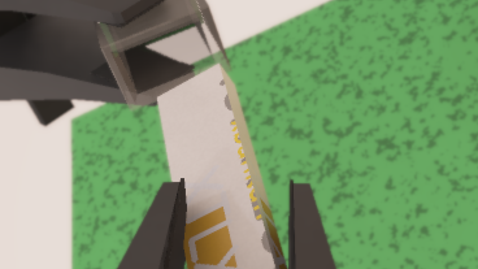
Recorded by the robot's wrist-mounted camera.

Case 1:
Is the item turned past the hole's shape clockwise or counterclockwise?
counterclockwise
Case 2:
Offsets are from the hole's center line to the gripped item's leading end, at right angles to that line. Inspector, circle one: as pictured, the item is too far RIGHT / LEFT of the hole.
Right
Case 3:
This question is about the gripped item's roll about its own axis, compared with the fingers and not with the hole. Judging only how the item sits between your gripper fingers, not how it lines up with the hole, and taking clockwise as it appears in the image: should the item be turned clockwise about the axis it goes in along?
Yes
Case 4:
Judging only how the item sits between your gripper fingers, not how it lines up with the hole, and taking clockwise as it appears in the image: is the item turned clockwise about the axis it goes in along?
No
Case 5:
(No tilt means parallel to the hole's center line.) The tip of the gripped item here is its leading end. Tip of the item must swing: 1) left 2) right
1
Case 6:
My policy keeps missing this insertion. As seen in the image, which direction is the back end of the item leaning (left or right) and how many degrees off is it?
Left, 7 degrees
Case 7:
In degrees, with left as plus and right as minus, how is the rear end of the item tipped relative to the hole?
+7°
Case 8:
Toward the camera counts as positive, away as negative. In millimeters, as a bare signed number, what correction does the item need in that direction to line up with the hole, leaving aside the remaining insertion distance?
5
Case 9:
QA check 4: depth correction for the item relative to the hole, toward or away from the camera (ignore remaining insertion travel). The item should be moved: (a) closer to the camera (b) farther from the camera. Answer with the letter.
a
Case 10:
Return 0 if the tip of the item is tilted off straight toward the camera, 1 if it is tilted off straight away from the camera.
0
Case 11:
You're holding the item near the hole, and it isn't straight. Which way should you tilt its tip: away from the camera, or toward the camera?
away
